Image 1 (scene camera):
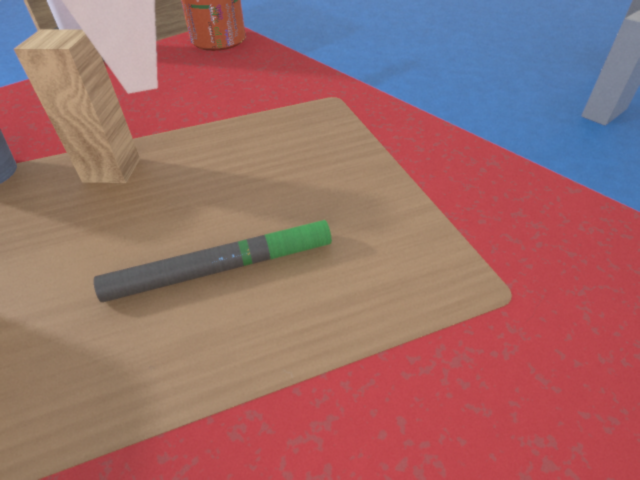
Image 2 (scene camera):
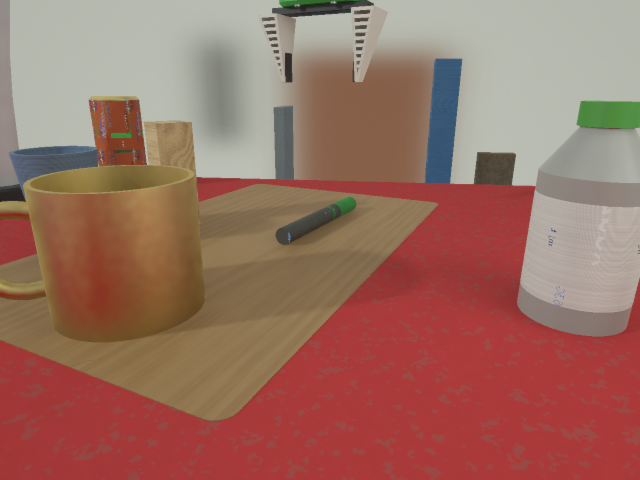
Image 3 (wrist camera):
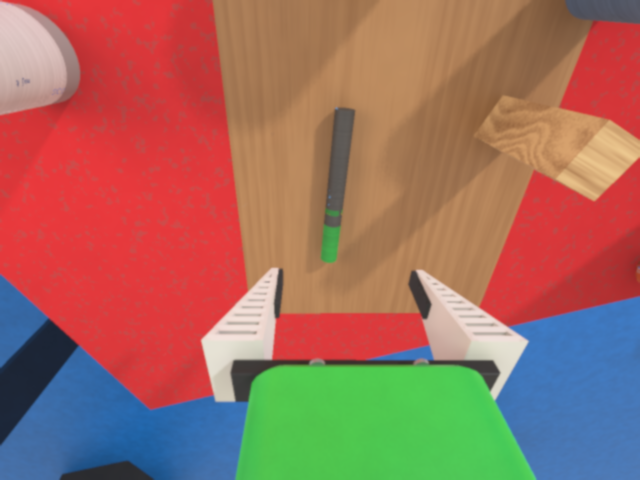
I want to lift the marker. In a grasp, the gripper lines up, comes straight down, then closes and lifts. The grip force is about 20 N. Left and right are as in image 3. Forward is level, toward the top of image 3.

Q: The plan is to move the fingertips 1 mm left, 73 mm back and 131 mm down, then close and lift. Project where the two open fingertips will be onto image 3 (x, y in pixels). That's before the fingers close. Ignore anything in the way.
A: [296, 252] and [361, 253]

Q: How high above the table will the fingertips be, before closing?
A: 7 mm

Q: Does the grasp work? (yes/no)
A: yes
